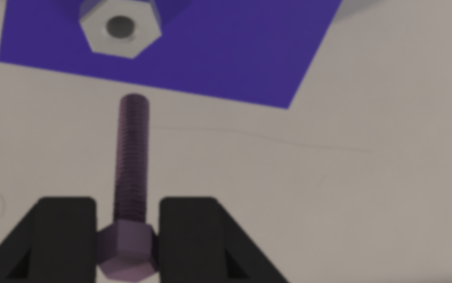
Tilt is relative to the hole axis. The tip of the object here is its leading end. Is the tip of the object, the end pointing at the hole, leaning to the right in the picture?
Yes
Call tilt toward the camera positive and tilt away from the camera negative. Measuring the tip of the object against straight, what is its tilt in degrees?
+5°
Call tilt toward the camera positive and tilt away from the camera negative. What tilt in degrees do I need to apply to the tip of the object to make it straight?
-5°
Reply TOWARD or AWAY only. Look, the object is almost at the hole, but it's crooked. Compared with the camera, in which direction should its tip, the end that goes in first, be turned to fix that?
AWAY
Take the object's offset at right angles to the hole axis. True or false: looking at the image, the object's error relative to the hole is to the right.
True
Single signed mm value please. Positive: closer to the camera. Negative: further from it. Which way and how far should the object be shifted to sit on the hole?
1.1
